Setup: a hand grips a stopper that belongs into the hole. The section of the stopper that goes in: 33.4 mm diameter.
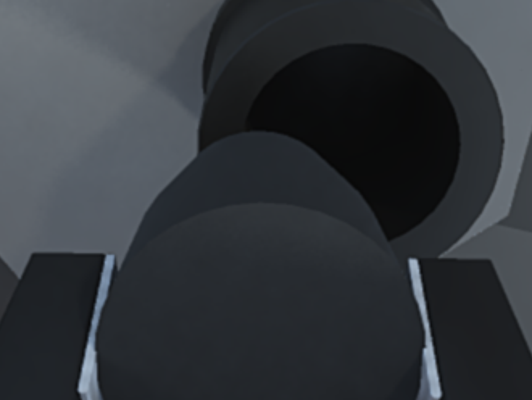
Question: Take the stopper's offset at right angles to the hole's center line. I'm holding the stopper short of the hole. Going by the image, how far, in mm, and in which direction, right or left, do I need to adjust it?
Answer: 15 mm, right

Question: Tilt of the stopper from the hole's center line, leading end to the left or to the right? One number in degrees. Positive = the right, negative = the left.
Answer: -1

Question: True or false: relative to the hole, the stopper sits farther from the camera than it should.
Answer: True

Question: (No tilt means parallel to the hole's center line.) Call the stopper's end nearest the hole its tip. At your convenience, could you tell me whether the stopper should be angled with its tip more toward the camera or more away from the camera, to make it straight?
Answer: Toward

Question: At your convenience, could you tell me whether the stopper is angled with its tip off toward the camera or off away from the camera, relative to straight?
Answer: Away
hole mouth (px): [350, 149]
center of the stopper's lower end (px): [257, 211]
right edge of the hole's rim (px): [460, 135]
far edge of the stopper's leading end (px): [268, 287]
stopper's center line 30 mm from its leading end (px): [260, 324]
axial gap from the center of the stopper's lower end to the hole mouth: 3 mm
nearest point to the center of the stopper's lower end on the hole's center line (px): [353, 157]
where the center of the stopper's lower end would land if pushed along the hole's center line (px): [257, 202]
